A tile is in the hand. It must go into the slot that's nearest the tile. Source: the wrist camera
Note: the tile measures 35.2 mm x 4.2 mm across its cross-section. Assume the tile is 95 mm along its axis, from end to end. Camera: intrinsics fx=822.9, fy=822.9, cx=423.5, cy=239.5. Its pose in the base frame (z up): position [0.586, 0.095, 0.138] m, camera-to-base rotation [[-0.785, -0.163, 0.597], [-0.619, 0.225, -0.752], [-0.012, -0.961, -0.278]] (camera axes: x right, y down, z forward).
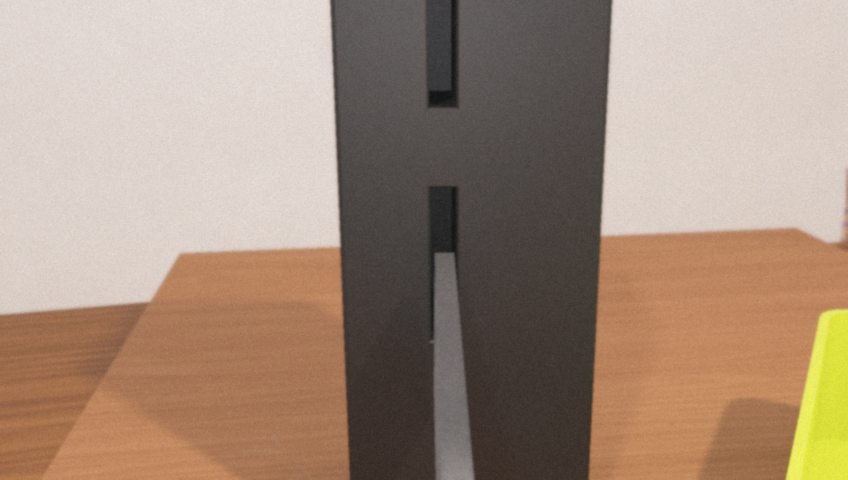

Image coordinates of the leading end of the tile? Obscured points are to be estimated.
(443, 323)
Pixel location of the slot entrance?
(443, 266)
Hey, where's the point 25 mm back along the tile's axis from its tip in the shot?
(446, 381)
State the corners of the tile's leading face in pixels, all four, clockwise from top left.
(434, 252), (453, 252), (451, 390), (434, 390)
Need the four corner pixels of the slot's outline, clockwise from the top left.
(429, 188), (456, 188), (456, 340), (431, 341)
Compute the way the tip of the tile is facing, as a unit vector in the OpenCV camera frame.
[0.00, -0.37, 0.93]
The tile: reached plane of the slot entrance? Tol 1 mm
no
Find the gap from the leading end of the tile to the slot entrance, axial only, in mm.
6.3
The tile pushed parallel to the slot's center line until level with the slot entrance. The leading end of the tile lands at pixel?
(443, 313)
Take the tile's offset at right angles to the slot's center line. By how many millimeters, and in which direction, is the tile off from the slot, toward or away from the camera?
11.6 mm away from the camera
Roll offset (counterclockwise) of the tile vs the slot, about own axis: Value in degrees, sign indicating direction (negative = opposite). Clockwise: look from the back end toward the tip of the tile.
-1
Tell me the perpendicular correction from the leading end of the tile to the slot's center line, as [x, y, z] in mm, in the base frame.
[-0.2, -0.1, 11.6]
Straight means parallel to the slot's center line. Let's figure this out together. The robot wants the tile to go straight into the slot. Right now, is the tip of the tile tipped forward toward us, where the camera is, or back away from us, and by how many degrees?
Forward toward us, 5 degrees.
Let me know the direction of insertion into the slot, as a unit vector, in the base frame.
[0.62, -0.79, 0.00]
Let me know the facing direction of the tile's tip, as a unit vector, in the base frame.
[0.62, -0.78, 0.09]
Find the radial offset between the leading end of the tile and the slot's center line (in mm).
11.6
